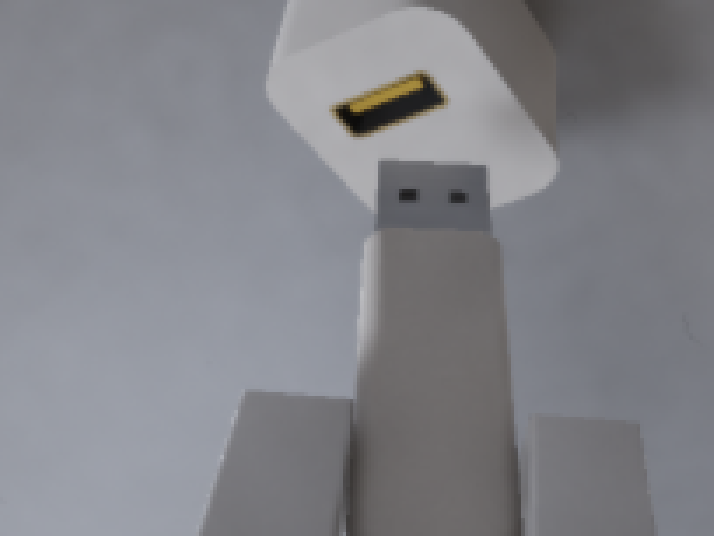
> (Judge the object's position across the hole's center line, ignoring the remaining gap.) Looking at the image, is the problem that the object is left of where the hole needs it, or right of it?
It's right of it.
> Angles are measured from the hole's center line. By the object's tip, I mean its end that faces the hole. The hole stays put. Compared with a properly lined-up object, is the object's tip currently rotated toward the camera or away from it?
The tip is rotated 5° away from the camera.
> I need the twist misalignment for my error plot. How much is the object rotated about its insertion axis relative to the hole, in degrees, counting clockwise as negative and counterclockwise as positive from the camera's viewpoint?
-35°
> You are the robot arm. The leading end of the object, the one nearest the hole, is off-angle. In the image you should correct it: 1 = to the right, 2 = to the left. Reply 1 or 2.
1
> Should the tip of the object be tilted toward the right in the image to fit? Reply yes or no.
yes
